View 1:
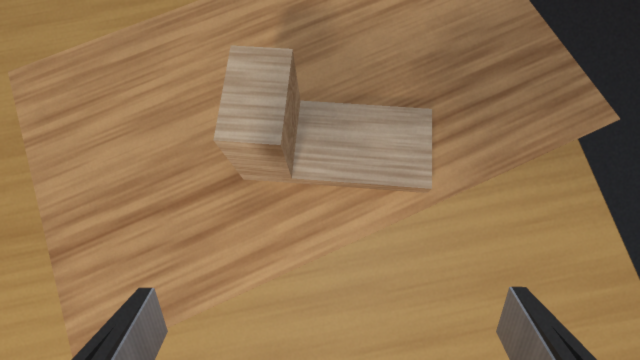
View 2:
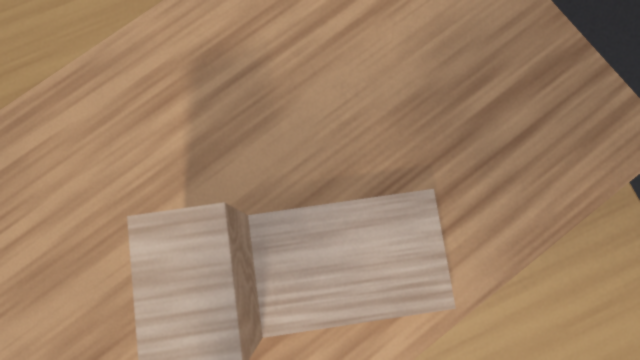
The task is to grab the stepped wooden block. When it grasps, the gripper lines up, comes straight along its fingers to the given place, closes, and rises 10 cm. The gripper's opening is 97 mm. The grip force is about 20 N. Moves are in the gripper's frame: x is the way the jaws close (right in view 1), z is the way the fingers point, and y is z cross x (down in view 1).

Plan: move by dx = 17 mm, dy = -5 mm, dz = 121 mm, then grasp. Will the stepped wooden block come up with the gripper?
No

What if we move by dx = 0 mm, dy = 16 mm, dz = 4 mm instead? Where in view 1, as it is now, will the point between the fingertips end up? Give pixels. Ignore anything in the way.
(330, 338)

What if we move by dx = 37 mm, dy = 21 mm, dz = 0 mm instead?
(450, 358)
